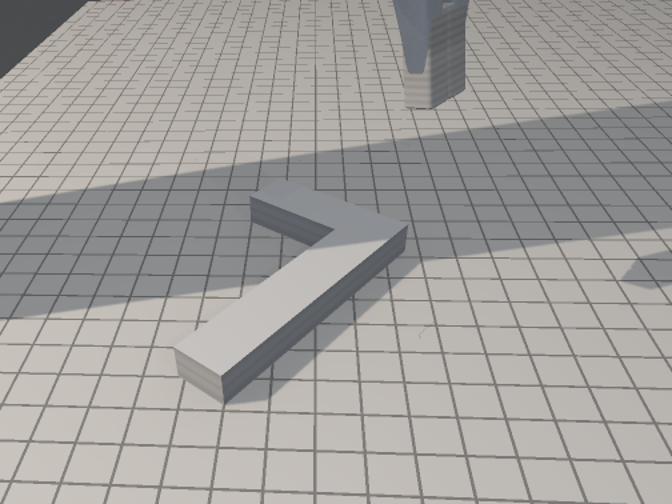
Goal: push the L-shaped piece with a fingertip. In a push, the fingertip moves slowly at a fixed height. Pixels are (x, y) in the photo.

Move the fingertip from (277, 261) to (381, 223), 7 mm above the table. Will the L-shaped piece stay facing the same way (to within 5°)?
No.
